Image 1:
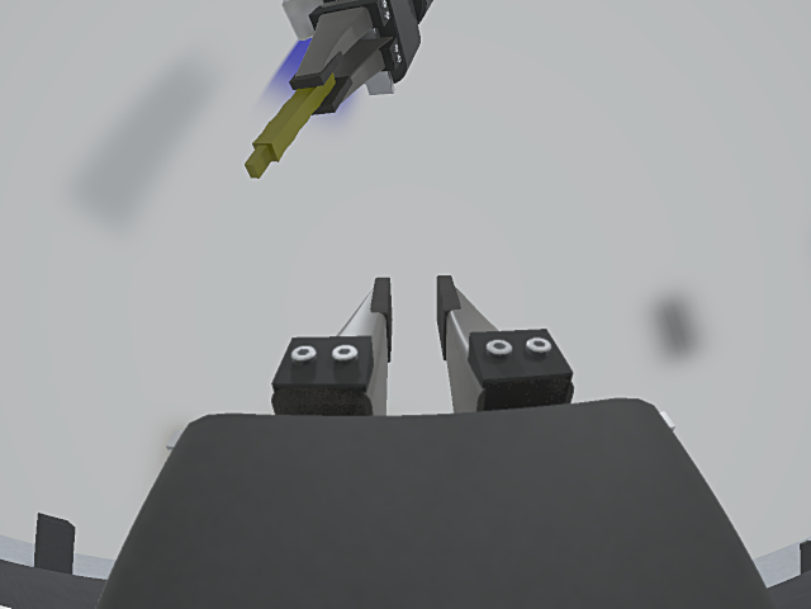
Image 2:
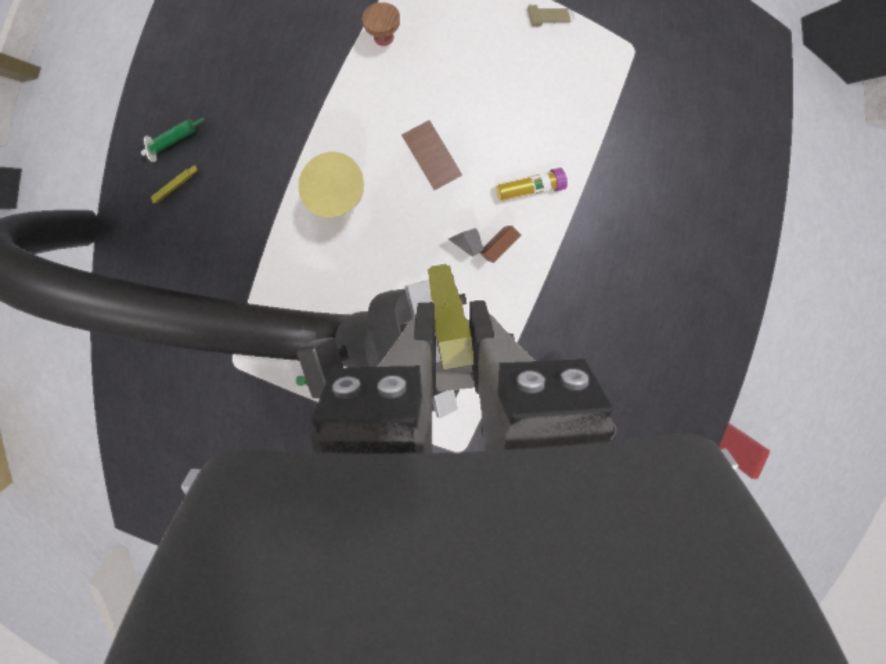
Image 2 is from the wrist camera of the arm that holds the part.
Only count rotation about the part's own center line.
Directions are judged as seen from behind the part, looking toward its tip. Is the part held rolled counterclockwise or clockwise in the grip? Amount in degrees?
7° counterclockwise
